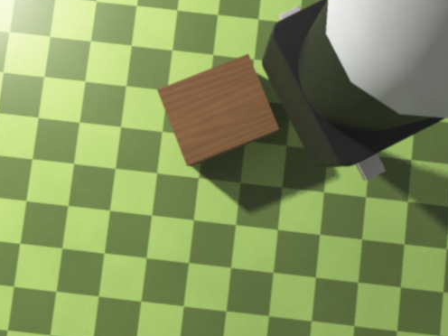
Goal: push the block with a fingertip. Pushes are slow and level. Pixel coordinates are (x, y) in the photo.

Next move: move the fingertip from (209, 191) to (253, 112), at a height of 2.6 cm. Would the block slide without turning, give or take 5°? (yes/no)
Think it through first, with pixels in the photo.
In the photo, it goes mostly up.
The center of mass is at (218, 112).
The push's line passes right of the center of mass.
Pushing up, right of the center of mass, turns it counterclockwise.
Answer: no
